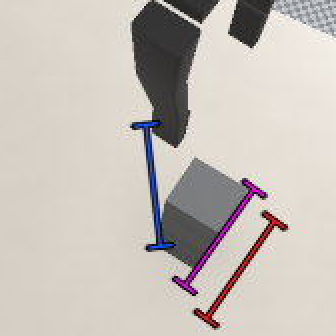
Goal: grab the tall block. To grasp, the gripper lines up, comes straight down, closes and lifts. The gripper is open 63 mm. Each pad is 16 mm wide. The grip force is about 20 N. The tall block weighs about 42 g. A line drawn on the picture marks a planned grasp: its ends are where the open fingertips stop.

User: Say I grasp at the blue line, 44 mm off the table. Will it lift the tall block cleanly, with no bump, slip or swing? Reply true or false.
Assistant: false
